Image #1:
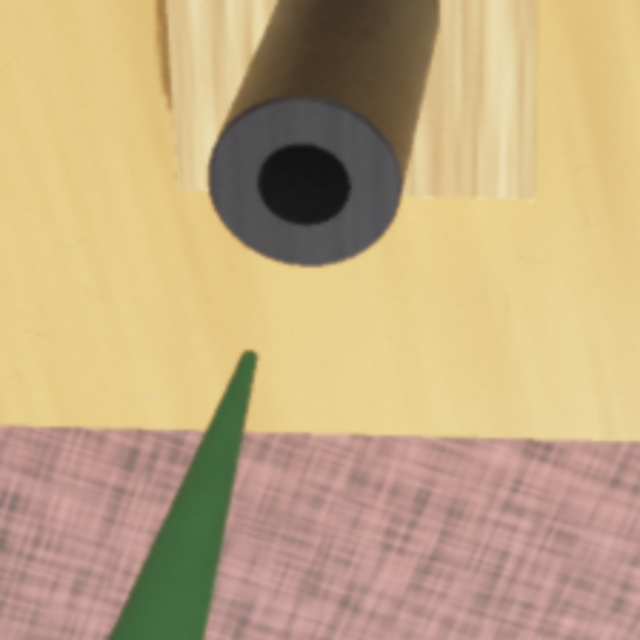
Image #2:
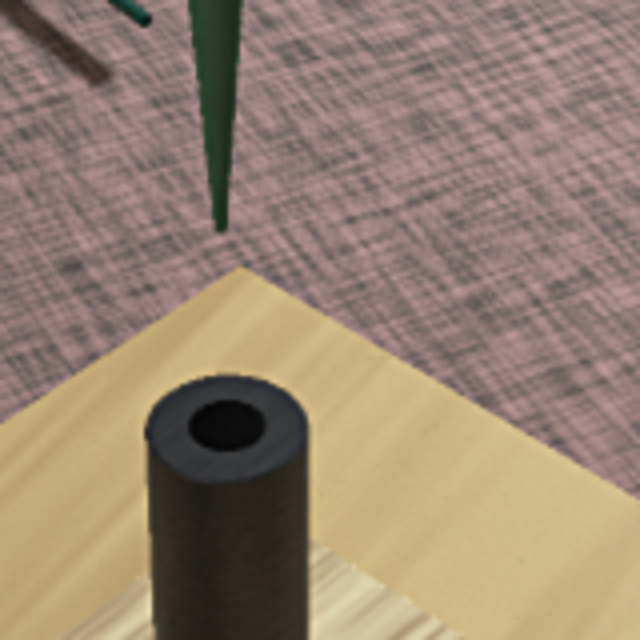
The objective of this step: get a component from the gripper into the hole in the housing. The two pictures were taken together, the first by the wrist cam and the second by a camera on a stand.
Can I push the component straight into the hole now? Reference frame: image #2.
Yes. It's lined up and straight, so guide it straight in.
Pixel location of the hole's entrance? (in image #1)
[304, 184]
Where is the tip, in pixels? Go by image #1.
[249, 356]
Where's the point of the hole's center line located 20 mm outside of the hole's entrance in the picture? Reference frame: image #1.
[263, 308]
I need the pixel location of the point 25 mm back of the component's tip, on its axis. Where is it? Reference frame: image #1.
[174, 587]
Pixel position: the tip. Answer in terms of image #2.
[220, 229]
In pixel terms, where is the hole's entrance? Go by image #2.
[227, 425]
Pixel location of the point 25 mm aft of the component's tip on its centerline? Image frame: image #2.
[216, 27]
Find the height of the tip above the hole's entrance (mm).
26.9 mm
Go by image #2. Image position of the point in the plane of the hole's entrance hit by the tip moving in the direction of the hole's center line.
[224, 425]
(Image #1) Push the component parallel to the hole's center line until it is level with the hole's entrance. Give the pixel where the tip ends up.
[306, 183]
